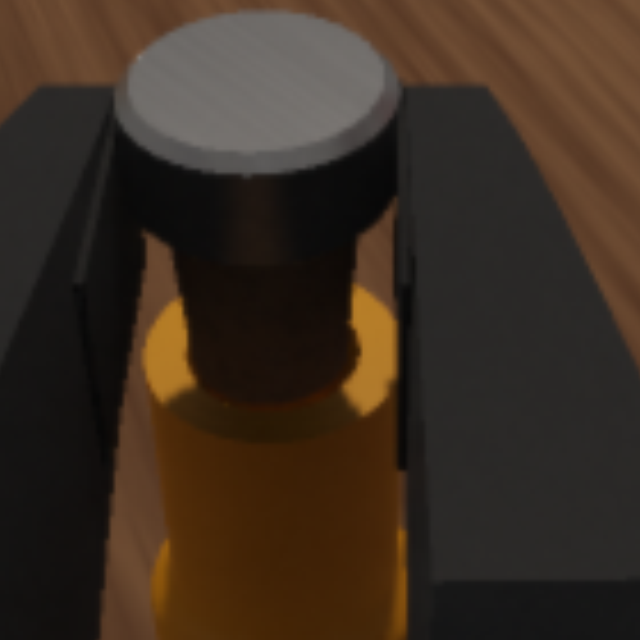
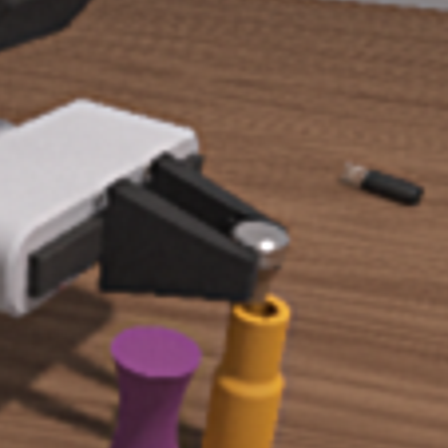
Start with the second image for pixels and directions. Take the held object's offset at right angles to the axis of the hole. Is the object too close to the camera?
No.

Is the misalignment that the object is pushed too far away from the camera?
Yes

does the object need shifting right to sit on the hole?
yes

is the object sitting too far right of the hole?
no
